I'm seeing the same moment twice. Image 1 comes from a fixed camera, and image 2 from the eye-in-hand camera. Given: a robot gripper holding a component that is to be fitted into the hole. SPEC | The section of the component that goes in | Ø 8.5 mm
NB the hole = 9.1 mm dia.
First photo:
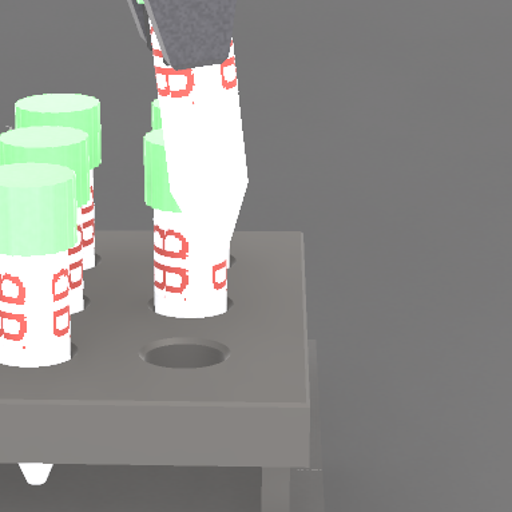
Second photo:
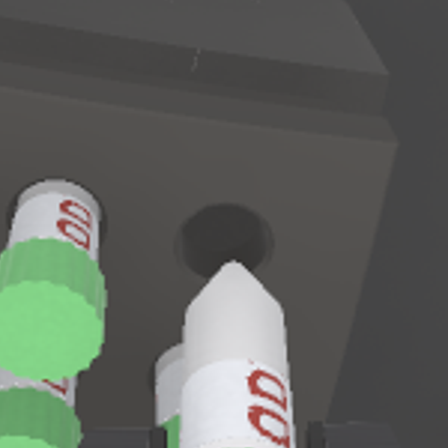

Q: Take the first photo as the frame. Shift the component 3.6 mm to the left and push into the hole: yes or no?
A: No. Swing the component's rear end 6 degrees to the right and 2 degrees toward the viewer, pivoting on its leading end. Then make that move, and guide it straight in.
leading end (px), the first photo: [217, 253]
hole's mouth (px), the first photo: [184, 352]
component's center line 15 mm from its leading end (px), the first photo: [201, 120]
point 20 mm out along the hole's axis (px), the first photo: [183, 179]
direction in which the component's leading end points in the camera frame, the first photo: [0.14, 0.95, 0.27]
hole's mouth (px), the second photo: [224, 246]
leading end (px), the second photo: [233, 271]
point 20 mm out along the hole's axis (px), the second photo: [239, 354]
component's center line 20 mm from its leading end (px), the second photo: [236, 418]
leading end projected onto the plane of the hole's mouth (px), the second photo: [224, 215]
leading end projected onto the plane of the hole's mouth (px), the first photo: [217, 351]

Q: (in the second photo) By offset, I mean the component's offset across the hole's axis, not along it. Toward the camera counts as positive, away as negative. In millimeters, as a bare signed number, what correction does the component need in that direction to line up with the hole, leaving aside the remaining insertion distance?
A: -3.6

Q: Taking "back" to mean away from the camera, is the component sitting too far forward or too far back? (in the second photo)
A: too far forward

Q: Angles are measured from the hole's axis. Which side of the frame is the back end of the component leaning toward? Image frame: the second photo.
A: Left
